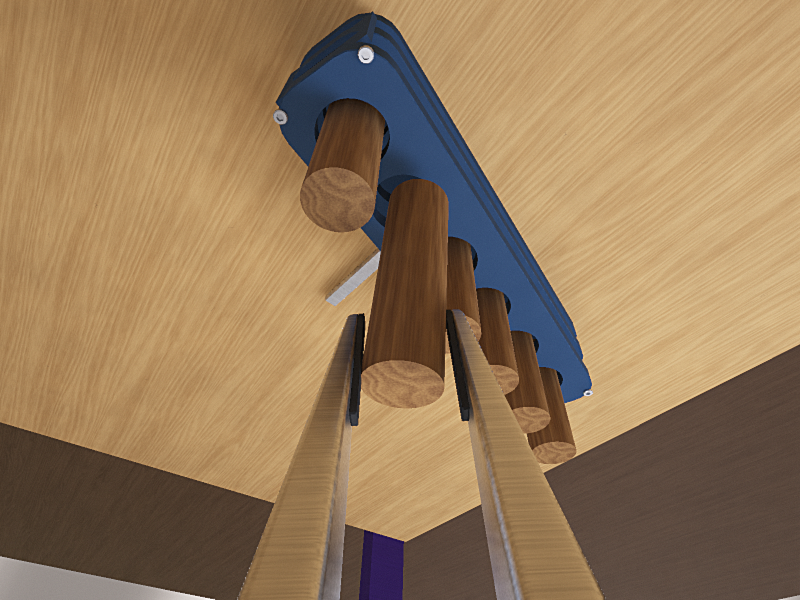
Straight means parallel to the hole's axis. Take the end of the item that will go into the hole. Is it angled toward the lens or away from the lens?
Toward the lens
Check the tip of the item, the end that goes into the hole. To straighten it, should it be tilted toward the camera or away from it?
Away from it
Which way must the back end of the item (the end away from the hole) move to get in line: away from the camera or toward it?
Toward it
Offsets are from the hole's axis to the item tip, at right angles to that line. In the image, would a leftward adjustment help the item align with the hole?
Yes
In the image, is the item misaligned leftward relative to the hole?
No
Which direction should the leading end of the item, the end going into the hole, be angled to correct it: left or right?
left
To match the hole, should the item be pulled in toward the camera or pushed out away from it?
Pushed out
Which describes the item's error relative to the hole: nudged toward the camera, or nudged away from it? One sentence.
It's nudged toward the camera.
